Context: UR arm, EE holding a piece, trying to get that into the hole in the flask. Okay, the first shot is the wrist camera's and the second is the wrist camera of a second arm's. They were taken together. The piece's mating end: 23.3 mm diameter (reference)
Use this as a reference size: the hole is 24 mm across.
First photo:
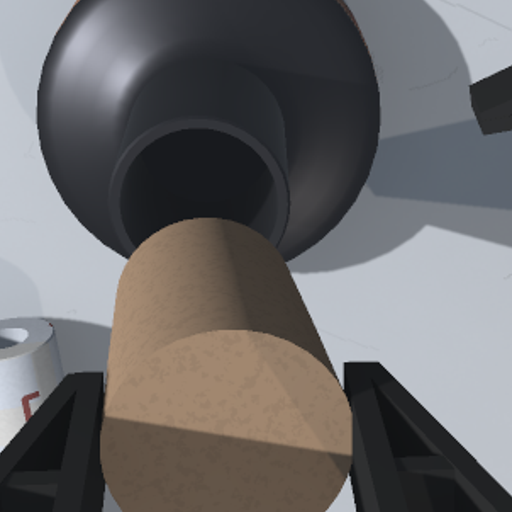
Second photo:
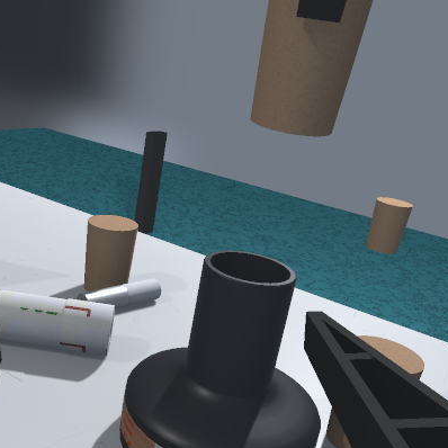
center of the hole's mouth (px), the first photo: (198, 204)
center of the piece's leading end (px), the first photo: (205, 302)
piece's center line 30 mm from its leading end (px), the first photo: (223, 420)
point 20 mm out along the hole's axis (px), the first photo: (193, 253)
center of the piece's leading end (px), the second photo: (290, 125)
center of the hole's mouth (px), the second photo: (250, 266)
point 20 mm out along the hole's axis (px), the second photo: (263, 201)
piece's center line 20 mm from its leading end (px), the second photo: (308, 46)
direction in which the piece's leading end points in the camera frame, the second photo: [-0.12, 0.89, 0.44]
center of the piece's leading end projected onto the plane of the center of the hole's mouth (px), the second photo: (258, 271)
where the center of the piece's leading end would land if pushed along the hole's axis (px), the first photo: (214, 188)
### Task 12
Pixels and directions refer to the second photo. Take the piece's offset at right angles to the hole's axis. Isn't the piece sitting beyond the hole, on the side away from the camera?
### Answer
No
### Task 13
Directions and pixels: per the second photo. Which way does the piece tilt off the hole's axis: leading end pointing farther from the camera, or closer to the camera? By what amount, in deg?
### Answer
farther, 5°
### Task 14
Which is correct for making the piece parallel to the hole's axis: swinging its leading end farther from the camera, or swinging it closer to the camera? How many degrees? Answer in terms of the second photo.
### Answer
closer, 5°
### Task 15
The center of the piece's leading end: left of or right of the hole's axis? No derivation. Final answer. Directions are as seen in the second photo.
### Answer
right
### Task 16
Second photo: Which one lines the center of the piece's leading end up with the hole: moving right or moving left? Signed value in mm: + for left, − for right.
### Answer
2.7
